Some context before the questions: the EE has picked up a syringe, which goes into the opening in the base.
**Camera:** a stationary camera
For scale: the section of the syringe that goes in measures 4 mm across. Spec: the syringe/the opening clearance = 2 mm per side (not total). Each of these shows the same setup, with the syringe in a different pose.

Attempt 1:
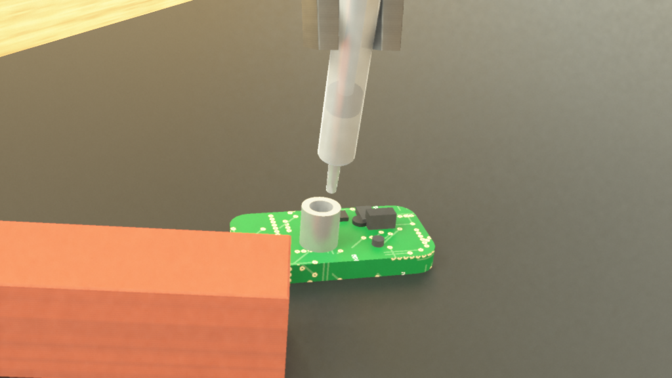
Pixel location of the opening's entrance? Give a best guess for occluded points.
(321, 206)
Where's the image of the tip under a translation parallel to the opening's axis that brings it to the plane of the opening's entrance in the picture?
(329, 205)
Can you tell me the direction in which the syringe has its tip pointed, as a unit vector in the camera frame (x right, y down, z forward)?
[-0.11, 0.73, 0.68]

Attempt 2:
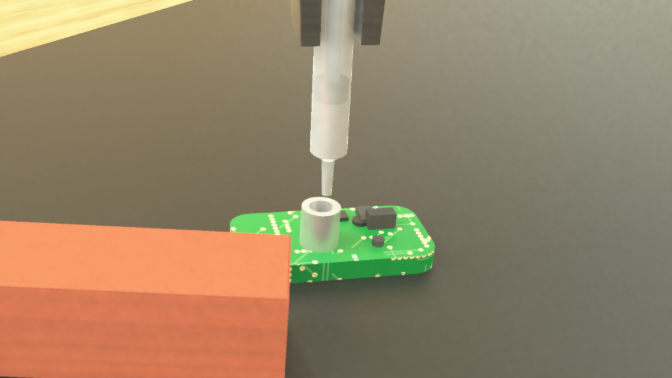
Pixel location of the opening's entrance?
(321, 206)
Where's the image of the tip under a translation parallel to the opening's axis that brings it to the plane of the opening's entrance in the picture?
(325, 205)
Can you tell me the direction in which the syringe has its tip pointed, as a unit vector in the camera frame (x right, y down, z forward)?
[-0.05, 0.86, 0.50]

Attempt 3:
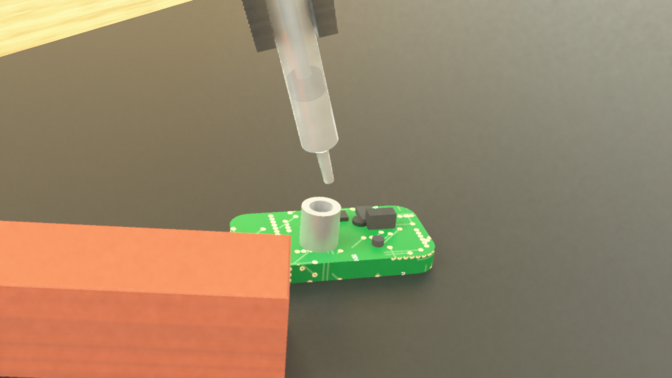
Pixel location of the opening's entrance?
(321, 206)
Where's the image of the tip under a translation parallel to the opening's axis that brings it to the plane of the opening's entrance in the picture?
(327, 206)
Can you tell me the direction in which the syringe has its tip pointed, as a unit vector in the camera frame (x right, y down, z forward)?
[0.18, 0.77, 0.61]

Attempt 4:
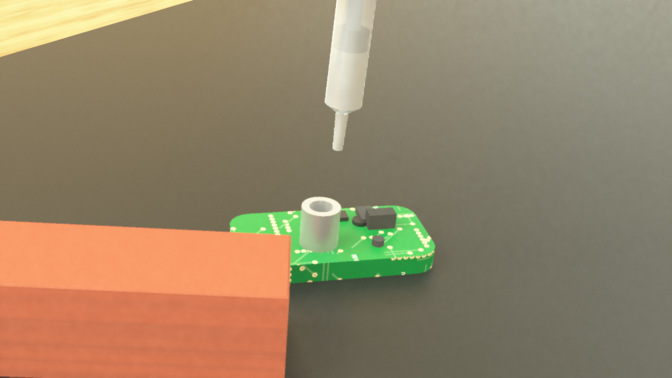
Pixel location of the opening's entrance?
(321, 206)
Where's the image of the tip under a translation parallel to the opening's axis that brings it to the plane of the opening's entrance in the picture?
(333, 198)
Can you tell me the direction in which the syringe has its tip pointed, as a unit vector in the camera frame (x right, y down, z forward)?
[-0.11, 0.89, 0.44]

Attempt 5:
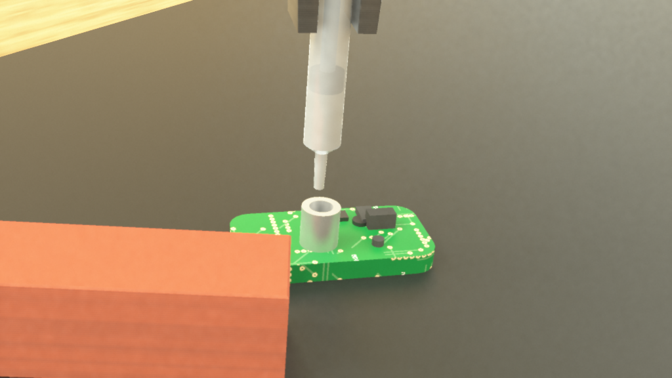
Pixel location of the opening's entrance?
(321, 206)
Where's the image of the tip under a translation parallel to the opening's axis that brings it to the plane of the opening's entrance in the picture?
(317, 207)
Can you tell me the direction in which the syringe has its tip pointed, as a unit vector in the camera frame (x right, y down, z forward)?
[-0.07, 0.88, 0.46]

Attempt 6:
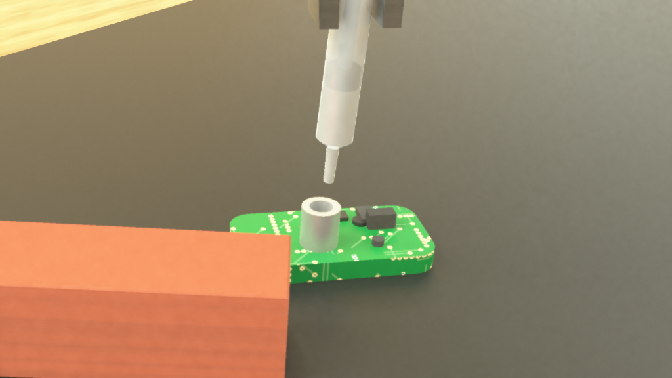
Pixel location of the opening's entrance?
(321, 206)
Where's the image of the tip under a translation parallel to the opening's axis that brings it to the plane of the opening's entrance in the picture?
(326, 206)
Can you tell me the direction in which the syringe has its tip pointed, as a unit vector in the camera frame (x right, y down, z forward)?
[-0.12, 0.86, 0.50]

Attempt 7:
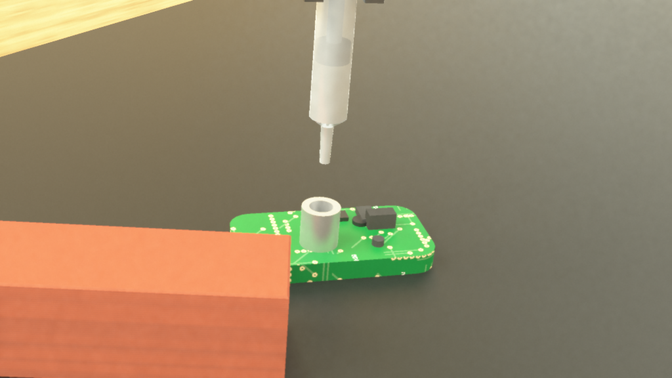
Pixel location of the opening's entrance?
(321, 206)
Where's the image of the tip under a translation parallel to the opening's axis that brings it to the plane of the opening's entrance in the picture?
(321, 206)
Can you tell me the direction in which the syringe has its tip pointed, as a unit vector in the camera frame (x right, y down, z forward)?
[-0.07, 0.88, 0.46]

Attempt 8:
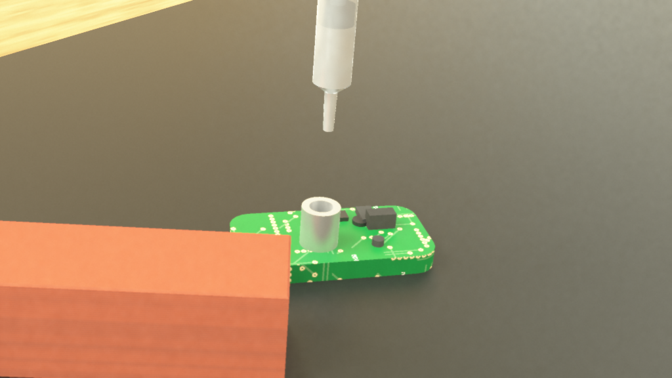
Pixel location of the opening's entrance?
(321, 206)
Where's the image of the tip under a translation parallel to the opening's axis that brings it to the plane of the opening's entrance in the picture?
(322, 208)
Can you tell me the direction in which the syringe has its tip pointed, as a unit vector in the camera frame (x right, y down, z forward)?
[-0.07, 0.88, 0.46]
